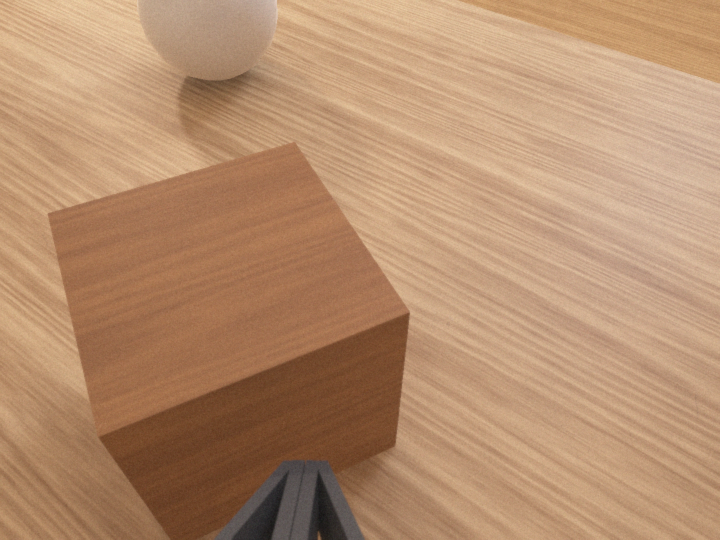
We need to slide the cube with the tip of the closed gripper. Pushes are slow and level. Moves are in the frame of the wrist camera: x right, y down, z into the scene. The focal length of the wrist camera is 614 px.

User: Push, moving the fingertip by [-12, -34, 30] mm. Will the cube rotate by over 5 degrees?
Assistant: Yes
